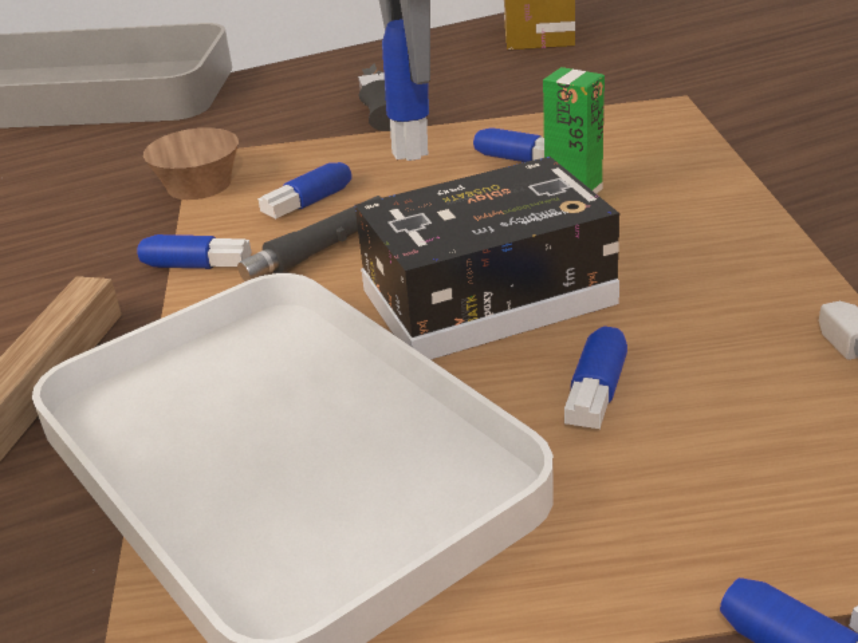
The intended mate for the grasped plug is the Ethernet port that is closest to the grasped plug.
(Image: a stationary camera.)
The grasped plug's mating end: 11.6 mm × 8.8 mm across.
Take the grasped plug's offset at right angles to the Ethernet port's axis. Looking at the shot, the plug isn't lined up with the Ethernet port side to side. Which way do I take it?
Left

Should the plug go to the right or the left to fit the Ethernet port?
It should go to the left.

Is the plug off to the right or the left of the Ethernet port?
It's off to the right.

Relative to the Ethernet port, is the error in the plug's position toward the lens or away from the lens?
Away from the lens

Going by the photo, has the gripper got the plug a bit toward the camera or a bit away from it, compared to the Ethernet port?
A bit away from the camera, 3.2 mm.

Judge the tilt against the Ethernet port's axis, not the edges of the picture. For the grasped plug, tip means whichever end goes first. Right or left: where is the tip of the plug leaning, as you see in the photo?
left

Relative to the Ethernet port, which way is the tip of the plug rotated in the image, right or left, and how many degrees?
Left, 2 degrees

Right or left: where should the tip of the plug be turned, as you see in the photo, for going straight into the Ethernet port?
right
